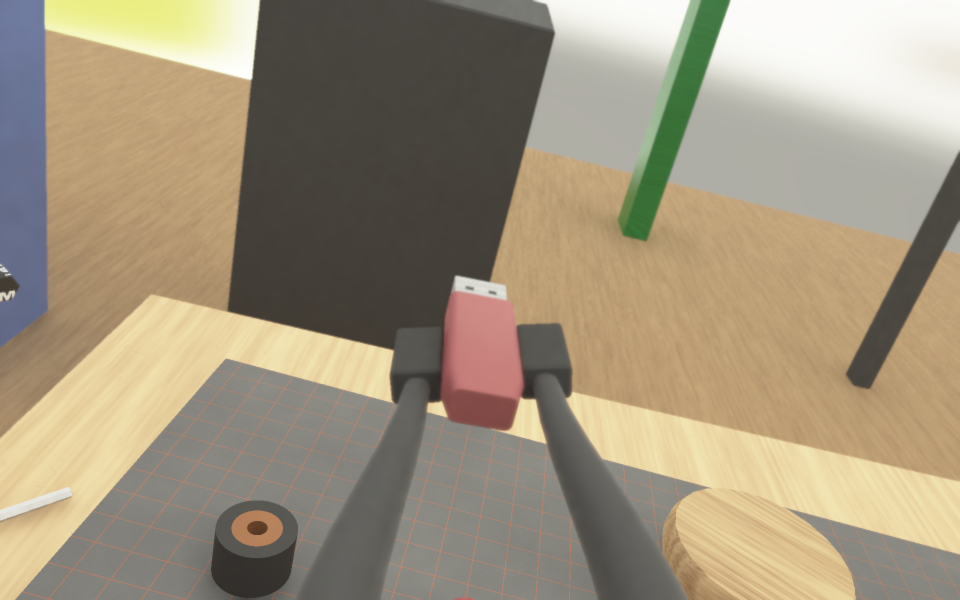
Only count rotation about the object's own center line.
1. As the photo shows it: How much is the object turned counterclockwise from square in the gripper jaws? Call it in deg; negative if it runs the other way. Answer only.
-14
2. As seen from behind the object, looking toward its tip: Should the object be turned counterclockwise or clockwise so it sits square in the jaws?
counterclockwise
